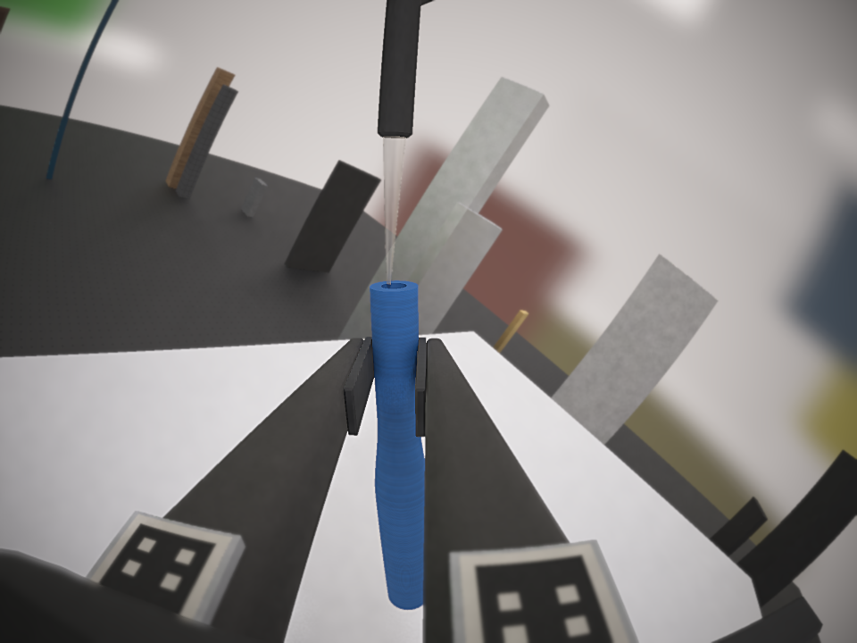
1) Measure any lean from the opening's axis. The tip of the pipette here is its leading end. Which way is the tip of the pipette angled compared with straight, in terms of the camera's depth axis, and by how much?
Away from the camera, 3.4°
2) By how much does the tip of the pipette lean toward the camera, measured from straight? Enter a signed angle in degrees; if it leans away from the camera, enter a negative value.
-3.4°
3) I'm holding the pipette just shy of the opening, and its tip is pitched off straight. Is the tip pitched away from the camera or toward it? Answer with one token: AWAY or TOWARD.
AWAY
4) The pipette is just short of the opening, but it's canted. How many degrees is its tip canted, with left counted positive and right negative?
+3.0°
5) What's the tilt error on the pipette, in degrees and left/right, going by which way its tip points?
3.0° left
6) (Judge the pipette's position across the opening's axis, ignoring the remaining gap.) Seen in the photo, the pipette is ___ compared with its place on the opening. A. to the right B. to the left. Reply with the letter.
B
